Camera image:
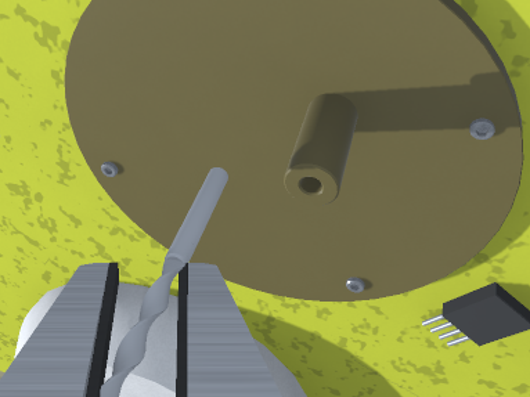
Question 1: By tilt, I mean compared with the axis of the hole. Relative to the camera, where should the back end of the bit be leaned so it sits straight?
Away from the camera
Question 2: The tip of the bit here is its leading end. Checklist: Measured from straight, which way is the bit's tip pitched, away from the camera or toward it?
The tip is pitched 7° away from the camera.
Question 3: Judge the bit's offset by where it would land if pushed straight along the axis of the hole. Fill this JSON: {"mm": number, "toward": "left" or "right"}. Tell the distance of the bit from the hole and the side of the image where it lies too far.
{"mm": 18.9, "toward": "left"}
